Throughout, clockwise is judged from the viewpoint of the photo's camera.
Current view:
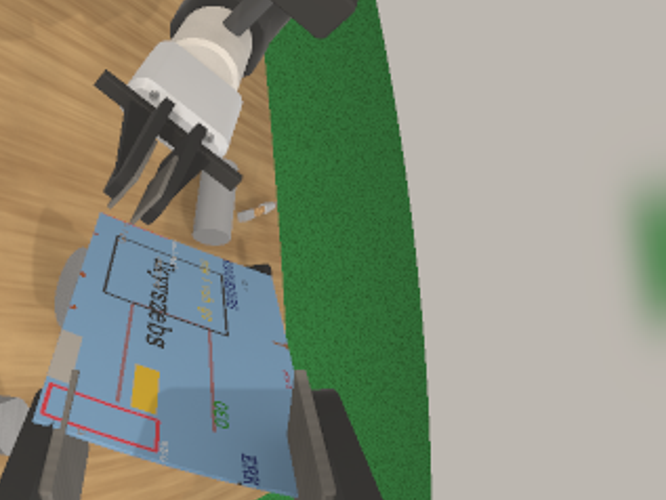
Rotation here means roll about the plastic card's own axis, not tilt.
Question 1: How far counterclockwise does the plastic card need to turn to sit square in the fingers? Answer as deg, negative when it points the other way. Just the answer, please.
23
